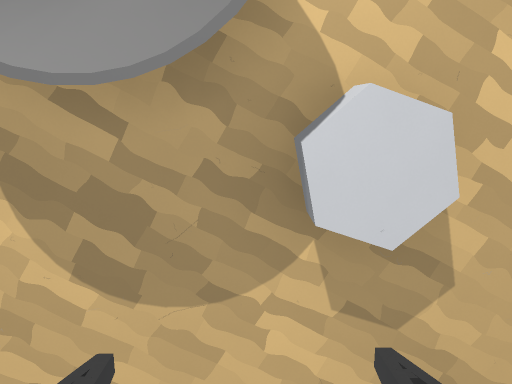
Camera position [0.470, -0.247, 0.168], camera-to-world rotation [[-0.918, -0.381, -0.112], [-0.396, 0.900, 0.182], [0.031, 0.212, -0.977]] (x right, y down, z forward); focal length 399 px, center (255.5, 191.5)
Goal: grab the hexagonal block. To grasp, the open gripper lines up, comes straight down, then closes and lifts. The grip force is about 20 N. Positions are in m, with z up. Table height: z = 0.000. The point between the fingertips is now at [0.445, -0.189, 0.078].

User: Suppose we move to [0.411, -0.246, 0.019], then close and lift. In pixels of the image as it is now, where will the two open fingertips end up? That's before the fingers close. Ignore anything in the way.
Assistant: [297, 172] and [468, 170]

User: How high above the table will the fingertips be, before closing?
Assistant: 0.019 m

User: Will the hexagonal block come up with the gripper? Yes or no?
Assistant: Yes

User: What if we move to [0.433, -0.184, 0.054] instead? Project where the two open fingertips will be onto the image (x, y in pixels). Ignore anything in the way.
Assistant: [167, 341] and [376, 337]

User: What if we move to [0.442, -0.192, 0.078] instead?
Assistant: [129, 356] and [389, 350]

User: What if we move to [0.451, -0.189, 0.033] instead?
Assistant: [136, 277] and [318, 275]

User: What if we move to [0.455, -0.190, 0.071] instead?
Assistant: [88, 330] and [335, 325]

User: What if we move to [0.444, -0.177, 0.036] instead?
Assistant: [140, 319] and [323, 315]

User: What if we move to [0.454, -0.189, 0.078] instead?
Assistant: [80, 351] and [343, 345]
